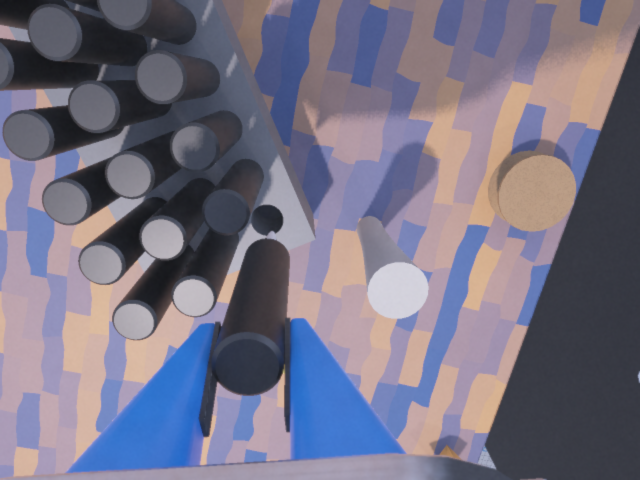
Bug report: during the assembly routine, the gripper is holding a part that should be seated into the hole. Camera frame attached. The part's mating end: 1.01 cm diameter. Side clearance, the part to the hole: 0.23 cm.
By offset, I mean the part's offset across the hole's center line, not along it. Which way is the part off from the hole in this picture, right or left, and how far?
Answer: Right, 4.1 mm

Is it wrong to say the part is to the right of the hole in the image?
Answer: No

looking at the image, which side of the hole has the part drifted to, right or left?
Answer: right

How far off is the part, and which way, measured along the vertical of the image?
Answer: 4.0 mm toward the top
